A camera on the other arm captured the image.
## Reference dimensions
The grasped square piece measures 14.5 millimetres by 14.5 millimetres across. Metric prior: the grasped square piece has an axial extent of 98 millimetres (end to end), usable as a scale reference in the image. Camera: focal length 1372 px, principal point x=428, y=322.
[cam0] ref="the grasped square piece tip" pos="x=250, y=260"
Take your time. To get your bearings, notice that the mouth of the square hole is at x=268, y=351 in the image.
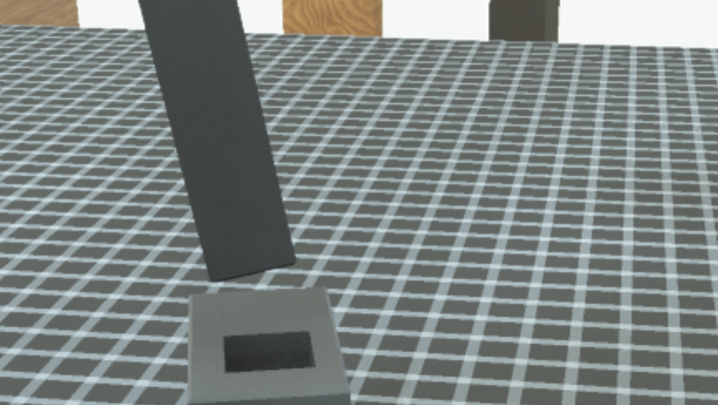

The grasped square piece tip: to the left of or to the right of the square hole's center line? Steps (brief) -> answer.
Tip at x=250, y=260, square hole at x=268, y=351
Gap along the axis ≈ 17.7 mm
Pushed straight in, it lands at x=255, y=355
Its miss has a component of 12.8 px left
Scale that way ≈ 5.77 px/mm
Offset = 12.8 / 5.77 = 2.2 mm
Final answer: Left
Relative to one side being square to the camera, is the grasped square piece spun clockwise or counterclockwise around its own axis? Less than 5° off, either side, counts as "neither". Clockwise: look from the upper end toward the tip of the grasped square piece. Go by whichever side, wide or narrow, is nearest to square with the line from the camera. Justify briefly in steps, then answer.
Across its tip, its midline runs from x=212, y=269 to x=288, y=251
Square to the camera, that would run from x=212, y=269 to x=288, y=251
So it's rolled about 0°
Final answer: neither
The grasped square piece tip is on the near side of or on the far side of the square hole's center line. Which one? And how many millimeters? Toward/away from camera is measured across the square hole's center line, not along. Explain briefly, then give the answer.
Tip at x=250, y=260, square hole at x=268, y=351
Gap along the axis ≈ 17.7 mm
Pushed straight in, it lands at x=255, y=355
Its miss has a component of 3.1 px to the near side
Scale that way ≈ 2.41 px/mm
Offset = 3.1 / 2.41 = 1.3 mm
Final answer: 1.3 mm to the near side
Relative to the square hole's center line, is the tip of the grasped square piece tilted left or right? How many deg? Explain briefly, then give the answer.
Tip at x=250, y=260
30 mm back along its center line: x=209, y=89
If it were straight, that would be at x=241, y=85
The difference has a component of 32.1 px left
At about 6.31 px/mm, that's 32.1 / 6.31 = 5.1 mm
Its upper end leans asin(5.1 / 30) = 10° that way, so its tip points right
Final answer: 10° right
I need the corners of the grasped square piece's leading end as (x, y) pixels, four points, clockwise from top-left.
x=210, y=256, x=284, y=239, x=292, y=265, x=215, y=283
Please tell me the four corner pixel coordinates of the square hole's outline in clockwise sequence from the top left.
x=223, y=336, x=309, y=330, x=315, y=367, x=224, y=373
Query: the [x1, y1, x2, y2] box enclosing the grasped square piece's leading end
[210, 239, 292, 283]
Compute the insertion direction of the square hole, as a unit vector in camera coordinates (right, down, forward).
[0.00, 0.92, 0.40]
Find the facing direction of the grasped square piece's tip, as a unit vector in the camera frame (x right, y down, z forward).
[0.17, 0.89, 0.42]
